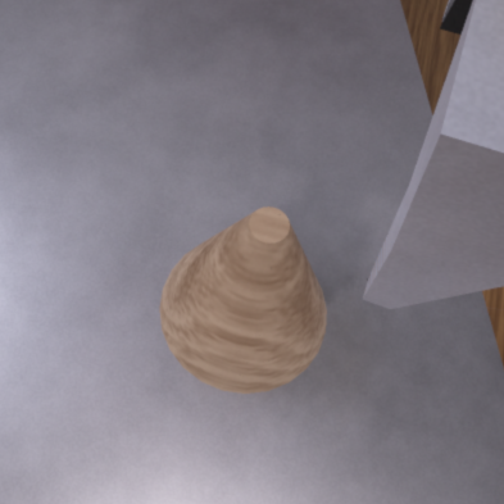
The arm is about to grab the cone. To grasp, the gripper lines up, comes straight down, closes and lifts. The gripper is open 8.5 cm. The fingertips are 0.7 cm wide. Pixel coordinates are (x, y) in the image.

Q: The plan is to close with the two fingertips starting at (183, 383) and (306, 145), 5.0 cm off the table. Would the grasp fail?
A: No.
